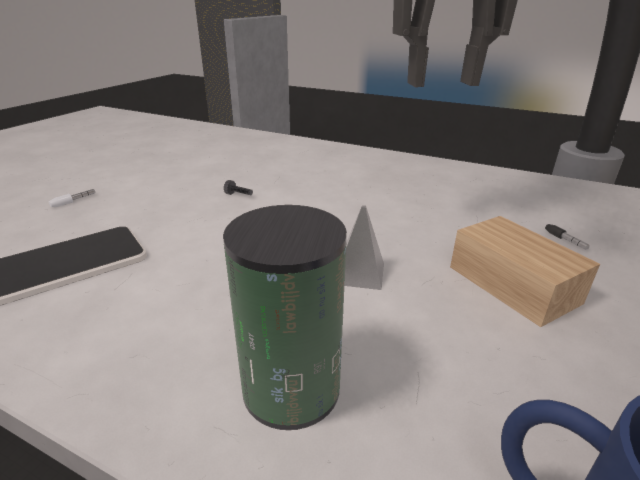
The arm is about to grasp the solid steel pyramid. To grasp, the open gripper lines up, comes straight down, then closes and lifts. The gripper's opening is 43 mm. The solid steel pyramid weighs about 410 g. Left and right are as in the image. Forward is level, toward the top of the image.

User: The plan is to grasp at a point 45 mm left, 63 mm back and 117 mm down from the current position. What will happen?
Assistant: A finger hits the solid steel pyramid on the way in.
